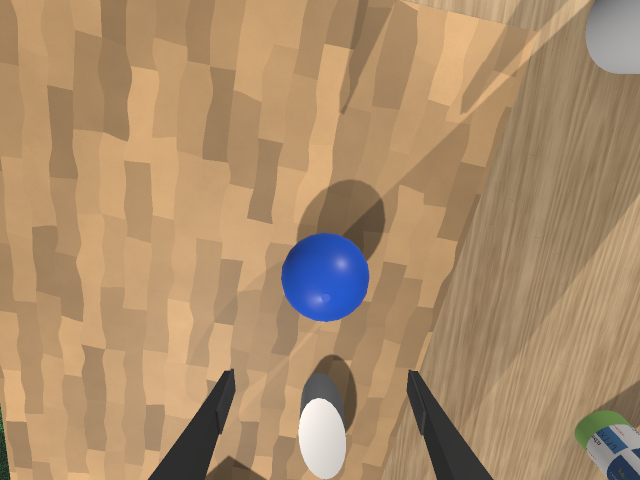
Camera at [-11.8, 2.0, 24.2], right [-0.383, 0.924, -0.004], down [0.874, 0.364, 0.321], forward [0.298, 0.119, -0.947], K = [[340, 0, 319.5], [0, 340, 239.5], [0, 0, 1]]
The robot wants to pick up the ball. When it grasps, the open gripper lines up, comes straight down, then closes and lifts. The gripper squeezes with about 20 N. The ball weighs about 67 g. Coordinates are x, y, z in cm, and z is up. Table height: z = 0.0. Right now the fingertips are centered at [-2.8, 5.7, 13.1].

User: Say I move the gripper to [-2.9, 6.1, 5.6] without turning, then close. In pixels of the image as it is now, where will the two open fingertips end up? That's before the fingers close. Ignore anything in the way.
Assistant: [271, 293] and [384, 293]

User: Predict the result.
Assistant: It slips out of the fingers as they lift.
